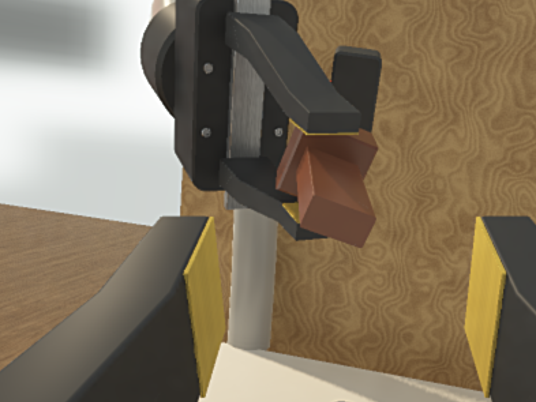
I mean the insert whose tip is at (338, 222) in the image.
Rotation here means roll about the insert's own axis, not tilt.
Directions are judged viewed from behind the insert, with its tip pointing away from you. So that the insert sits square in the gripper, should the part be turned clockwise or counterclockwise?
Clockwise
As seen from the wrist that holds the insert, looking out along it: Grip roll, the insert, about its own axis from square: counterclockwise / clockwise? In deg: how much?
Counterclockwise, 16 deg
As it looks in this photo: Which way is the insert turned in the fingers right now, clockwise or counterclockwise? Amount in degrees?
Clockwise, 16 deg
